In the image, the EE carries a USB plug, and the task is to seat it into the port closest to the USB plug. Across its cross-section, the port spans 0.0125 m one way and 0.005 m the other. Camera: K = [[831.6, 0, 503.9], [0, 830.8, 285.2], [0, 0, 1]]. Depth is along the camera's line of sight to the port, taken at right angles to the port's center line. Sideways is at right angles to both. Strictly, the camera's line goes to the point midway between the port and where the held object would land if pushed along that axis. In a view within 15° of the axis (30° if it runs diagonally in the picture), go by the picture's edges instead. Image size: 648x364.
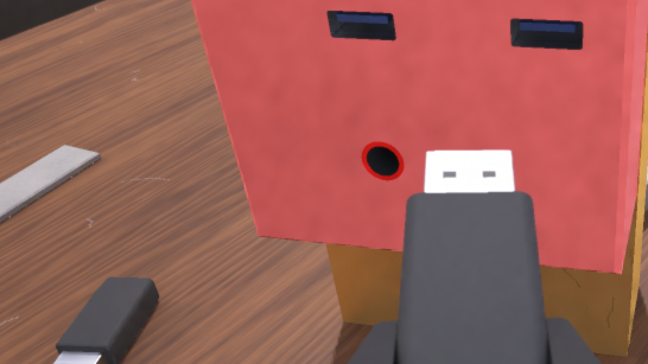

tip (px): (469, 163)
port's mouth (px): (546, 34)
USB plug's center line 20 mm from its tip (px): (470, 258)
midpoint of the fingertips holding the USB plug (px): (472, 329)
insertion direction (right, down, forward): [0.22, -0.62, 0.75]
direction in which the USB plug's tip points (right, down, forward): [-0.04, -0.69, 0.73]
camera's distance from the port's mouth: 14.8 cm
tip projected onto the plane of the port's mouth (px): (524, 51)
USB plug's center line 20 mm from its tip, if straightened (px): (427, 247)
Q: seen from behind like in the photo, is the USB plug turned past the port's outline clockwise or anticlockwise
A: clockwise
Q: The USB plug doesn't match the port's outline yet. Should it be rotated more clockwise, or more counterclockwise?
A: It should be rotated more counterclockwise.
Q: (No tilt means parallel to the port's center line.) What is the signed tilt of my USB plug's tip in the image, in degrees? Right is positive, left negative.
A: -15°
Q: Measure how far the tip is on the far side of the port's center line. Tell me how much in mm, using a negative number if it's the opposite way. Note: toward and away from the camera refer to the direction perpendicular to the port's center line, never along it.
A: 4.7
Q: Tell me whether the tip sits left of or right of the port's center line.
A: left
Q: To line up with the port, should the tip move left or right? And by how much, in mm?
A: 2.0 mm right
